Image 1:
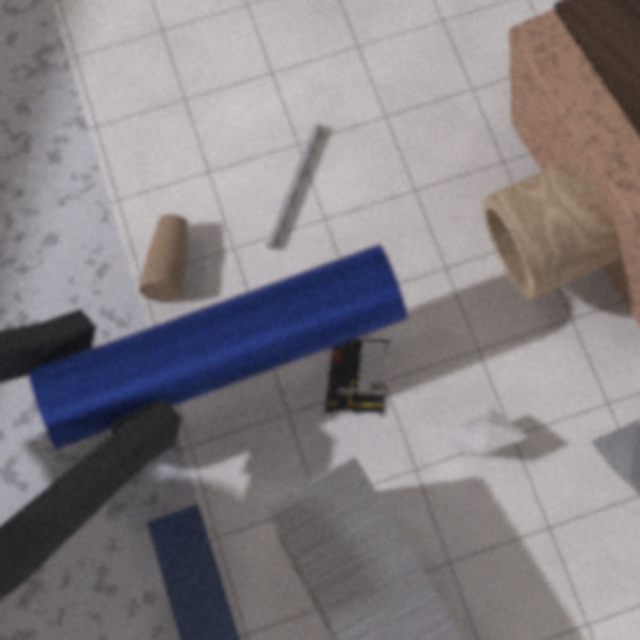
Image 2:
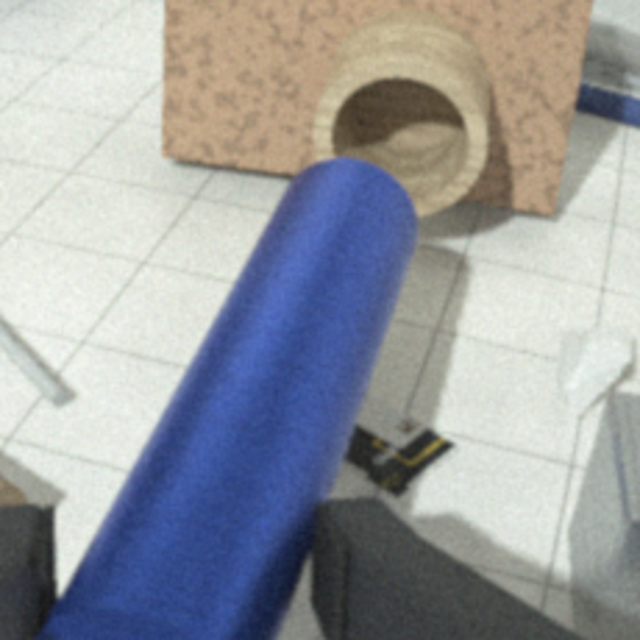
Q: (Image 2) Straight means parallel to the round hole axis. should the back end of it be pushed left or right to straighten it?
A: right

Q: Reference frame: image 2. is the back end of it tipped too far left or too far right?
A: left

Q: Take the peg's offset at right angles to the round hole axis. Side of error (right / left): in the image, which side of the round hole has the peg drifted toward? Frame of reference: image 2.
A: Left

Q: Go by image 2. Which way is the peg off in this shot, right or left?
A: It's off to the left.
